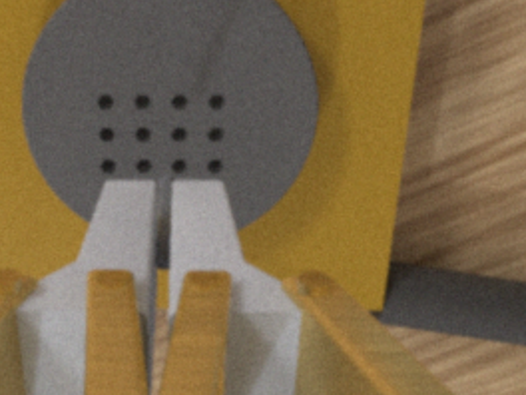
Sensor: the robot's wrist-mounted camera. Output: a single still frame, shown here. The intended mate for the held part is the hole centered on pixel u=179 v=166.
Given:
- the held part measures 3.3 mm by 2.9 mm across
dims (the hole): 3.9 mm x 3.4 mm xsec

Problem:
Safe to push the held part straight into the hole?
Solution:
Not yet. Move the held part 2.7 mm right and 0.8 mm to the far side. Then push it straight in.
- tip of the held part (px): [167, 179]
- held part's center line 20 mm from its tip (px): [165, 220]
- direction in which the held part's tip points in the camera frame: [0.03, -0.47, 0.88]
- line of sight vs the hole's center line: 22.0°
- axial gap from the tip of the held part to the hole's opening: 9.7 mm
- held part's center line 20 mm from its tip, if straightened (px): [165, 218]
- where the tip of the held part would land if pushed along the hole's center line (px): [168, 163]
